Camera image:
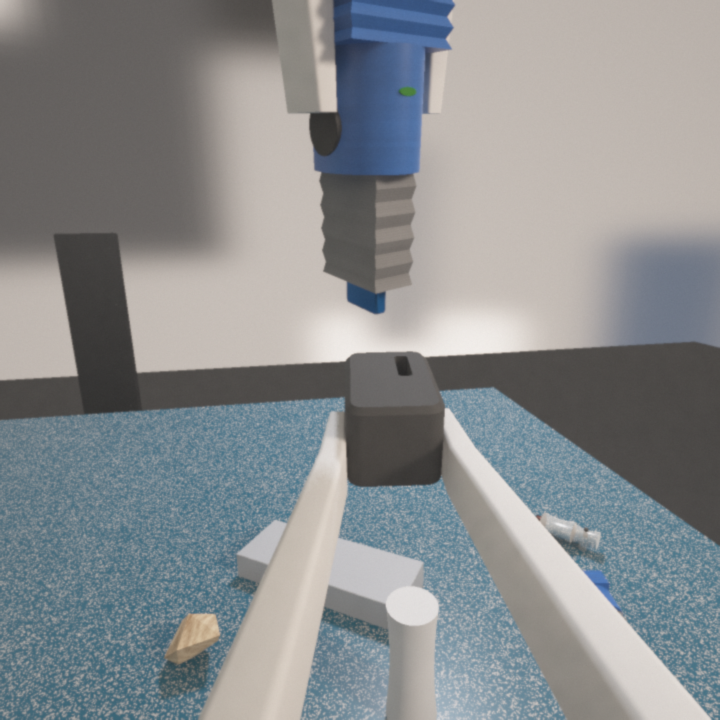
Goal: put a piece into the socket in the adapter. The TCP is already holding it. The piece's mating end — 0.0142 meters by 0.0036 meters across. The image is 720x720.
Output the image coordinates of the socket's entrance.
(402, 365)
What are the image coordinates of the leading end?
(365, 306)
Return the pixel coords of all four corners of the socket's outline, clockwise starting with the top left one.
(393, 356), (406, 355), (413, 375), (398, 376)
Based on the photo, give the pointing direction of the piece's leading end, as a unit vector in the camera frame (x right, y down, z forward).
[0.01, 0.90, 0.44]
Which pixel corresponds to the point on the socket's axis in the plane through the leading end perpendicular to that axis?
(404, 304)
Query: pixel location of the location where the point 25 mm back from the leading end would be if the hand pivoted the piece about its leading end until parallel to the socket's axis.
(364, 210)
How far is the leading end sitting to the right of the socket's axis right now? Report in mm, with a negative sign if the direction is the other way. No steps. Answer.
-10.6
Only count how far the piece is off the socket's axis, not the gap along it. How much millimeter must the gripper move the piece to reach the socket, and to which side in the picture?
10.6 mm to the right
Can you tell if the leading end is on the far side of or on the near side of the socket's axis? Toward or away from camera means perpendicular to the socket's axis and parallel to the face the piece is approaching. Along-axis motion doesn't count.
Near side
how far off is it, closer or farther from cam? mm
closer, 2.4 mm
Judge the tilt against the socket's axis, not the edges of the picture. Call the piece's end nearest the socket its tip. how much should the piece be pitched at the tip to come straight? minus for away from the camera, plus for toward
+4°
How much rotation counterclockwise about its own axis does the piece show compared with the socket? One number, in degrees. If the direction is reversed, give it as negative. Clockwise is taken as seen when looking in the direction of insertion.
34
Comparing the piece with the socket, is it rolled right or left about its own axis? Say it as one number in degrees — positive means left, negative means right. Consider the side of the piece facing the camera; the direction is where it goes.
-34
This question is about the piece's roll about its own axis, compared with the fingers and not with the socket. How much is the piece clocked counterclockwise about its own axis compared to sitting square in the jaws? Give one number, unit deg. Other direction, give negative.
0
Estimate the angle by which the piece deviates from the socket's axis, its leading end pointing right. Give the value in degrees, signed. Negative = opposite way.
-1
